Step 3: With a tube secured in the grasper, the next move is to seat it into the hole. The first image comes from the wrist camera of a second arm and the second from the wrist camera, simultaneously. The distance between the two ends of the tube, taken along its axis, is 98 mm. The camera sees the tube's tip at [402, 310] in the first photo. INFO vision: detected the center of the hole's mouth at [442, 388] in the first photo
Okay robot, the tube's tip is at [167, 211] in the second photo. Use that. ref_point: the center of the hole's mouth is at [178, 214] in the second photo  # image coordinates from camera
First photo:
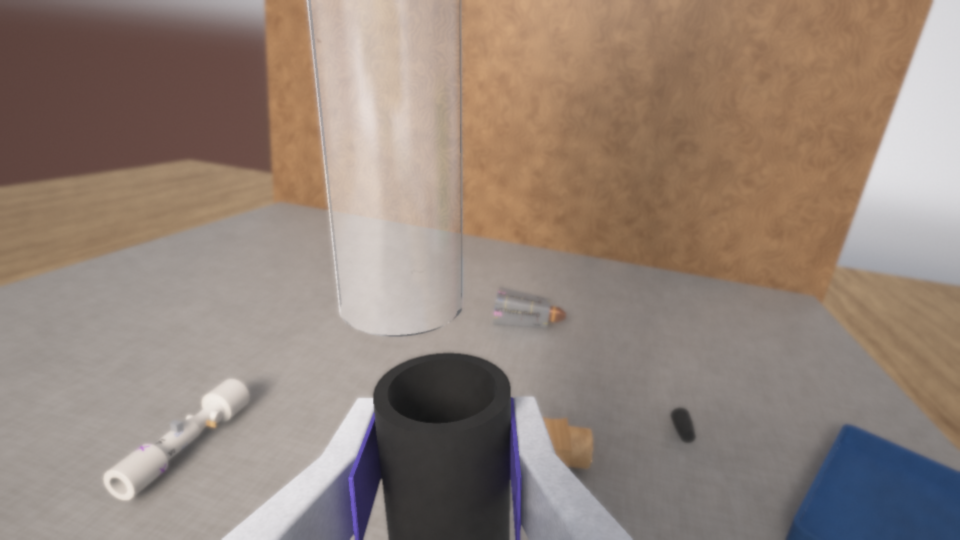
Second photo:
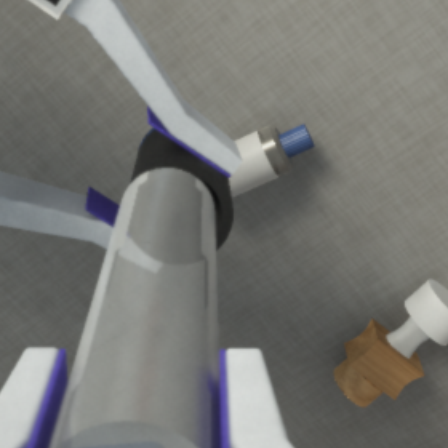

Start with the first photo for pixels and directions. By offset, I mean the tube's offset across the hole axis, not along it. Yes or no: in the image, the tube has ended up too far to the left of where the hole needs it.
Yes
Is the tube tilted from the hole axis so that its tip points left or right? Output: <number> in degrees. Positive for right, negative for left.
-1
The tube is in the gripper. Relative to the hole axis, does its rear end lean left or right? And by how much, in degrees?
1° right
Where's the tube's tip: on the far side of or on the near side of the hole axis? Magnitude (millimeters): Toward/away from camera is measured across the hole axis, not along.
6.2 mm to the near side
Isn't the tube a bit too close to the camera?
Yes
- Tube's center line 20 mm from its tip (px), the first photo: [397, 204]
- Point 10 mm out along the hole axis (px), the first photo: [440, 347]
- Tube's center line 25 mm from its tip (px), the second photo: [162, 254]
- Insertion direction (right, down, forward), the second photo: [0.01, -0.28, 0.96]
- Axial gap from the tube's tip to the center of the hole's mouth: 22.0 mm
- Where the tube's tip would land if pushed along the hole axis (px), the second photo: [170, 183]
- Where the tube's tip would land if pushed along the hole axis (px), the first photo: [410, 409]
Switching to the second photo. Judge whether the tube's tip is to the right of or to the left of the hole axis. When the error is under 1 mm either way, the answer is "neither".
Left
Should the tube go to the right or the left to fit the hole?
It should go to the right.
